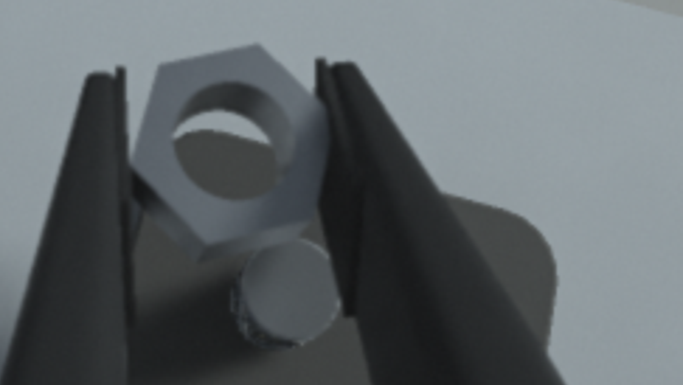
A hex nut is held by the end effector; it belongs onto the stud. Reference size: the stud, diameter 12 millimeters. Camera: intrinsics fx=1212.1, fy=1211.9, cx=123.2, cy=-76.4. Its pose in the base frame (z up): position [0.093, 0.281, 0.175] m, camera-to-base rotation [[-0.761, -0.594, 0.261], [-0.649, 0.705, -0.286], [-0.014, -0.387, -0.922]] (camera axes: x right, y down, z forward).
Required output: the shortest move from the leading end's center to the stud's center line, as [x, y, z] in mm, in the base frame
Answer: [-14.1, 3.3, 0.0]

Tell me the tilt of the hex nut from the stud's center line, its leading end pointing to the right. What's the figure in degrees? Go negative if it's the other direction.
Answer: -4

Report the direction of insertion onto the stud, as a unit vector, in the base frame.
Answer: [0.00, 0.00, -1.00]

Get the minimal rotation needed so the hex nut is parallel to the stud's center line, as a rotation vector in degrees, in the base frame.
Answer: [-6, 1, 0]

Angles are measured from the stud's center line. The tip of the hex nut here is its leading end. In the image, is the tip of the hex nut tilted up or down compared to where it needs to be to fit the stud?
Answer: down

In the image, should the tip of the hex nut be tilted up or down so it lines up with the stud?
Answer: up

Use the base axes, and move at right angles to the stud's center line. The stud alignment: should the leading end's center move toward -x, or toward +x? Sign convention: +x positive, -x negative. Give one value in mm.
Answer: -14.1

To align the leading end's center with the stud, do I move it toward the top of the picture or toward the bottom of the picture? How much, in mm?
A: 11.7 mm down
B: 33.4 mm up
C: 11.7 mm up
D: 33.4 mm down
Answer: A

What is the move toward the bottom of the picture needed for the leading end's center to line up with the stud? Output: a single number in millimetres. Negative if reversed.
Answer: +11.7
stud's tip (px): (291, 287)
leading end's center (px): (220, 166)
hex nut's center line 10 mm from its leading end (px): (233, 140)
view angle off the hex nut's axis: 17°
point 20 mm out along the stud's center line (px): (314, 265)

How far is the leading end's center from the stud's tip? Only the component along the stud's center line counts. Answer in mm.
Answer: Unclear when looking along the axis: about 8 to 24 mm. A look from the side would help.
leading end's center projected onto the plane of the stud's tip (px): (214, 186)
